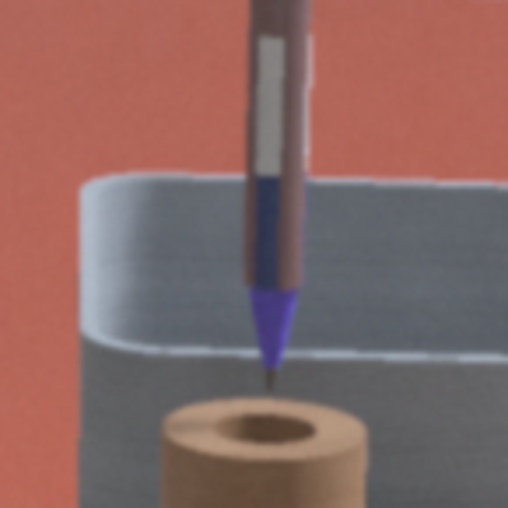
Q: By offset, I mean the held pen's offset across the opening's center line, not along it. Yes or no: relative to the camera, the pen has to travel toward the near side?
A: Yes
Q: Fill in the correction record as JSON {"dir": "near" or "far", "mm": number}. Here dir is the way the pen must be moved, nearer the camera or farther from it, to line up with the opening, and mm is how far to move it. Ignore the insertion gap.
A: {"dir": "near", "mm": 2.6}
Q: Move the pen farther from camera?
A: No
